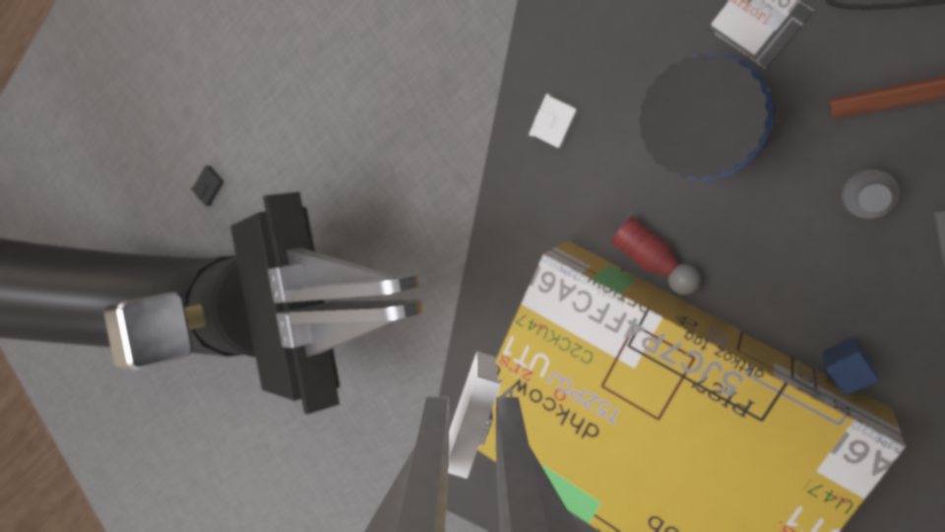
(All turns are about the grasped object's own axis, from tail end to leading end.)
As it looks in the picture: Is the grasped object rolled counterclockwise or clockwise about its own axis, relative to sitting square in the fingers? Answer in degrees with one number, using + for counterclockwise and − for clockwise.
-18.1

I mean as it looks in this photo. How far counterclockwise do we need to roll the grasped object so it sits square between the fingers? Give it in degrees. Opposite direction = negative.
18.1
